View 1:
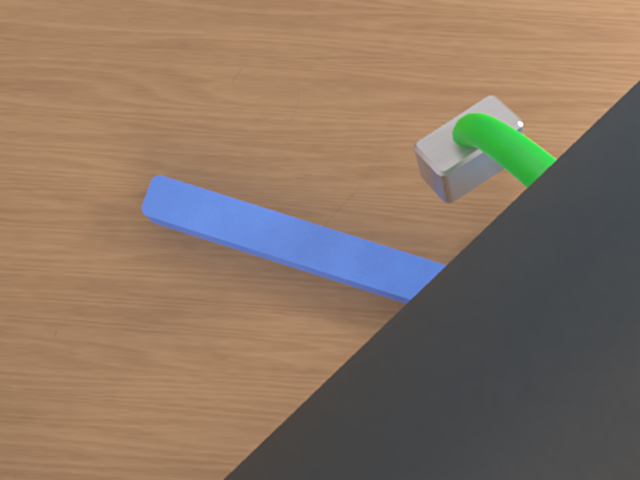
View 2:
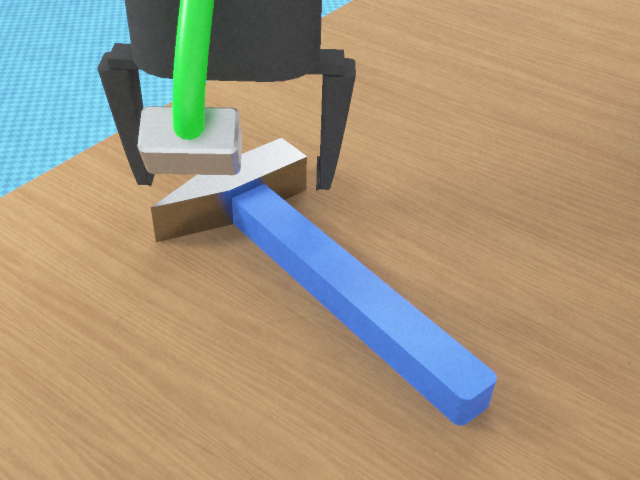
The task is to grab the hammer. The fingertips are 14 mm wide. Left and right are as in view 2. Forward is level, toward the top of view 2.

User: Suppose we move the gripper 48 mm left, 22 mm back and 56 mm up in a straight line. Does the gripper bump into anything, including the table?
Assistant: No.
